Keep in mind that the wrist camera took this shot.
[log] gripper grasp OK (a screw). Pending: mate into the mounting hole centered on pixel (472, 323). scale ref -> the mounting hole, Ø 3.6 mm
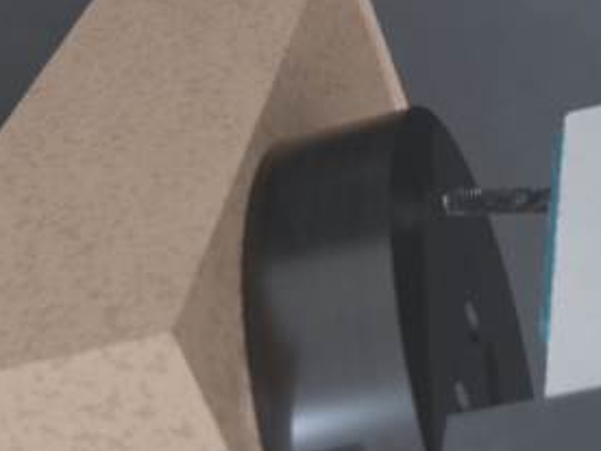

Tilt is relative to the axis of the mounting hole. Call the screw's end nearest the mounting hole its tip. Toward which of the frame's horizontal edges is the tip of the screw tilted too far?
Toward the top edge

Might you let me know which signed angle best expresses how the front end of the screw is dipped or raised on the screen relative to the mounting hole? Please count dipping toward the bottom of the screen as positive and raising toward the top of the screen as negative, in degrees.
-11.3°

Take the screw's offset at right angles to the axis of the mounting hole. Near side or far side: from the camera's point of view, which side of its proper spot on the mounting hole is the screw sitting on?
Near side

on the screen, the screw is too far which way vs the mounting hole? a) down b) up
b

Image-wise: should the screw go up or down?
Down

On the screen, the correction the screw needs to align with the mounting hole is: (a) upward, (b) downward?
(b) downward
